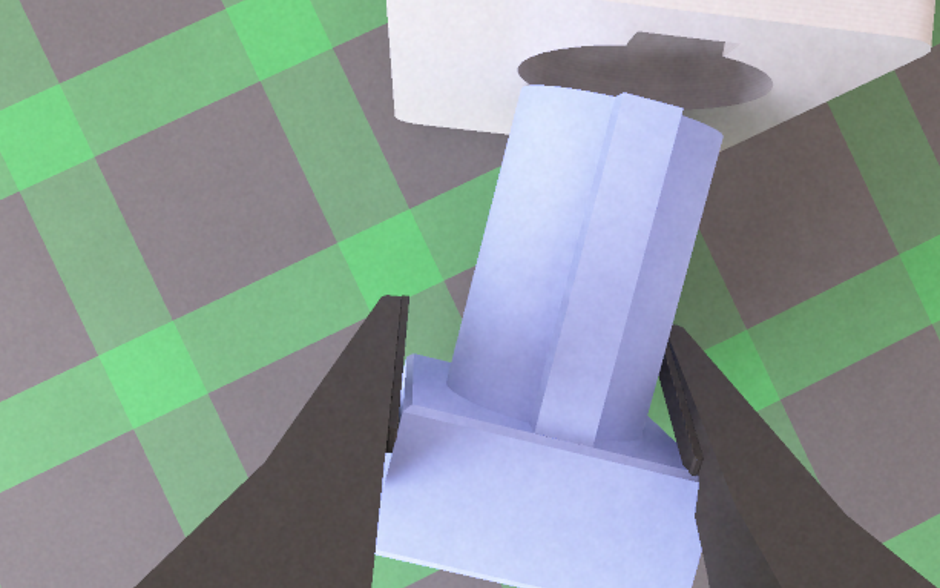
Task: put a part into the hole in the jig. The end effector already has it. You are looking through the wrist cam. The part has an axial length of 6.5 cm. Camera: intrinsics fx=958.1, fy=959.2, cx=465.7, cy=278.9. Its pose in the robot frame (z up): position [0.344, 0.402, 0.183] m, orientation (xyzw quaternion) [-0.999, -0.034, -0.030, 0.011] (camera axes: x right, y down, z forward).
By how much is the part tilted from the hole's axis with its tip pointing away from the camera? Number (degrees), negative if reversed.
-4
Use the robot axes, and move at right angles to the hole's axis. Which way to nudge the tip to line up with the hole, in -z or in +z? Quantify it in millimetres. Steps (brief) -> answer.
Move right ≈ 2.6 mm, along [0.98, -0.03, 0.21]
Move away from the camera ≈ -9.2 mm, along [0.21, -0.01, -0.98]
z: 2.6 × 0.21 + -9.2 × -0.98 = 9.6 mm
Final answer: +z, 9.6 mm
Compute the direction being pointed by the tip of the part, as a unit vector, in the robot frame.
[0.18, 0.98, 0.10]
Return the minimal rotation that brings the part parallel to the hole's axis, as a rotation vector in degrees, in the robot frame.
[-6, 0, 8]
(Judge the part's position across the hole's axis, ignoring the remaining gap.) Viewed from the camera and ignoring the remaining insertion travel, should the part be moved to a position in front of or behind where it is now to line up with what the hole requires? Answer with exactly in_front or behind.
in_front
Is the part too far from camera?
Yes
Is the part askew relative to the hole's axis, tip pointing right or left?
Right
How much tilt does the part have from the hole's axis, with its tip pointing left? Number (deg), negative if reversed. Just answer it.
-9
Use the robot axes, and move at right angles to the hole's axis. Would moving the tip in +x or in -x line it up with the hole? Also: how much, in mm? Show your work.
Move right ≈ 2.6 mm, along [0.98, -0.03, 0.21]
Move away from the camera ≈ -9.2 mm, along [0.21, -0.01, -0.98]
x: 2.6 × 0.98 + -9.2 × 0.21 = 0.6 mm
Final answer: +x, 0.6 mm
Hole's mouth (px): [642, 81]
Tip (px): [620, 114]
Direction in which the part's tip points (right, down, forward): [0.25, -0.97, -0.07]
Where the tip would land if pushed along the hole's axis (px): [622, 95]
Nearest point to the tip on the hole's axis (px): [640, 101]
